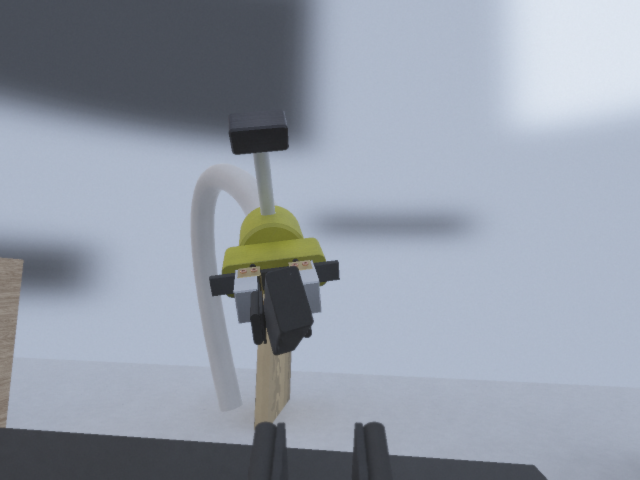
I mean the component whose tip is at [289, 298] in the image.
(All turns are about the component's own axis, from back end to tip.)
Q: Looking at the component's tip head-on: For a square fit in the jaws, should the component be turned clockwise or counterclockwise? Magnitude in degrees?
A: 8° clockwise
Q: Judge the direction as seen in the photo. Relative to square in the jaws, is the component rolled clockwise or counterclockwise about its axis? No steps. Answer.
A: counterclockwise
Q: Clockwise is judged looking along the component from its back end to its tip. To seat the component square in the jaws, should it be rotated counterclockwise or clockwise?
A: counterclockwise
